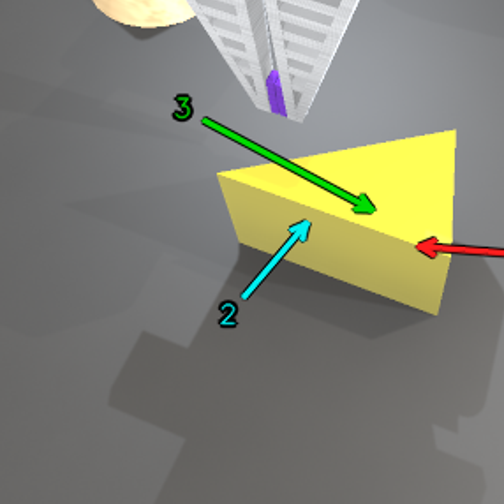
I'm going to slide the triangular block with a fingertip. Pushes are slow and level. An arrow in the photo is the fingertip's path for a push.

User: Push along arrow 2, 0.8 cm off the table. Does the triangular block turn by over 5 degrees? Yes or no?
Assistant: Yes
